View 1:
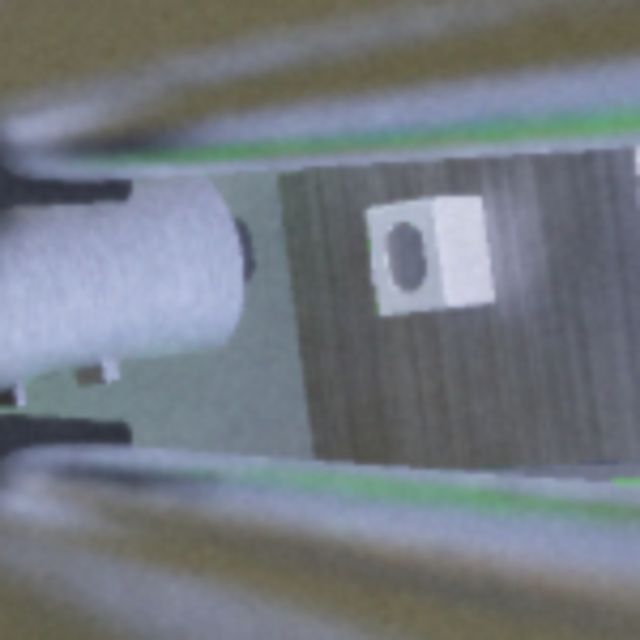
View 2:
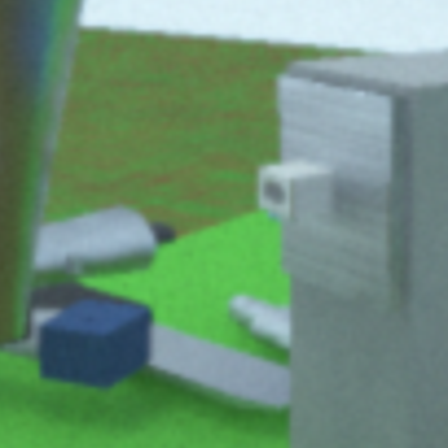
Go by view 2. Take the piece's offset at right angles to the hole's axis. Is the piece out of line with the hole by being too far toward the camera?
No
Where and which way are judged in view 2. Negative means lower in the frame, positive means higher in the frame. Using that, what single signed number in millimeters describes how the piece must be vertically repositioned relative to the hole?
+3 mm
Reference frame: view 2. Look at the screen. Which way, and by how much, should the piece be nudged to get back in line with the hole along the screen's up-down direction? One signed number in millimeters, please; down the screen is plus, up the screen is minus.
-3 mm
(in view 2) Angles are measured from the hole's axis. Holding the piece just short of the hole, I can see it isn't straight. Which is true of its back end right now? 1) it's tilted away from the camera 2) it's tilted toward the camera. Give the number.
2
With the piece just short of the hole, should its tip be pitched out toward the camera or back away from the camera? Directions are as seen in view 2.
Out toward the camera
